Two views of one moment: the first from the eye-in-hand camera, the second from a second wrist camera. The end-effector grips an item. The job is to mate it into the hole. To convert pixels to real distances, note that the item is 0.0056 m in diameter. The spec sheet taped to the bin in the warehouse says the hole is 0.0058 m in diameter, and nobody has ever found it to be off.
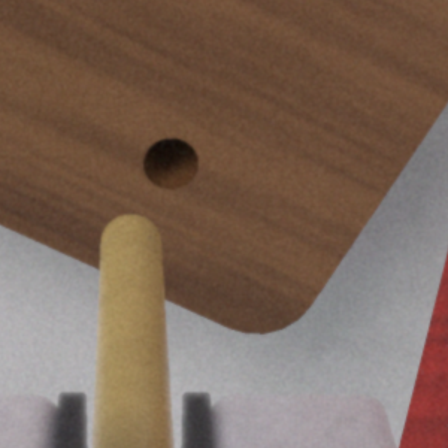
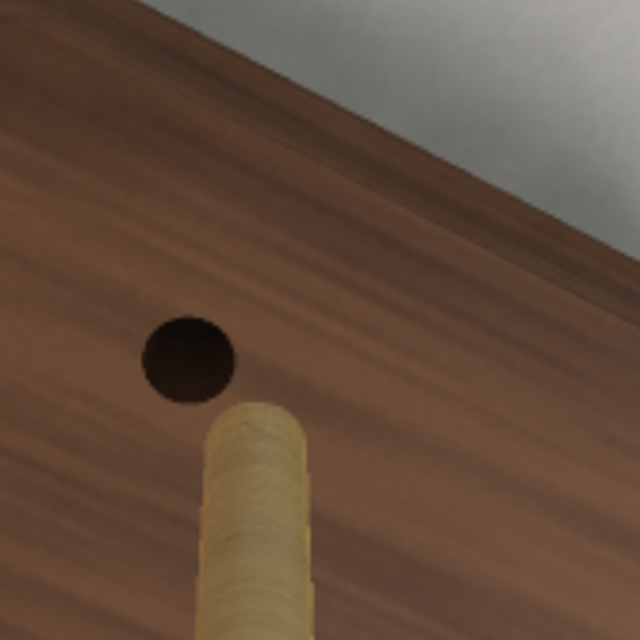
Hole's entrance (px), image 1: x=170, y=163
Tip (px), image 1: x=131, y=242
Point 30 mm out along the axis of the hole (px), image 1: x=180, y=304
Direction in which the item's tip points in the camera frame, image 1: [-0.01, -0.46, 0.89]
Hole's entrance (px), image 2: x=188, y=361
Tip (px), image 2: x=255, y=447
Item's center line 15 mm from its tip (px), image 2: x=254, y=588
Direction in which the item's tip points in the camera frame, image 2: [0.01, -0.56, 0.83]
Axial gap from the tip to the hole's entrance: 16 mm
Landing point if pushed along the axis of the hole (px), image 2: x=255, y=342
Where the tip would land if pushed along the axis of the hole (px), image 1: x=131, y=174
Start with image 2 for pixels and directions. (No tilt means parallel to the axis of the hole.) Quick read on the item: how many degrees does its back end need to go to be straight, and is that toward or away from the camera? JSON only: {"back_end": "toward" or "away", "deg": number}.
{"back_end": "toward", "deg": 3}
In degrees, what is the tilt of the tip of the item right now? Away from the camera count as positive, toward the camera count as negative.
-3°
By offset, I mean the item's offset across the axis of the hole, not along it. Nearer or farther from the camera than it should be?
nearer
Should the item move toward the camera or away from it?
away
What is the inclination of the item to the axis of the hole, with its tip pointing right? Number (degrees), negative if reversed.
0
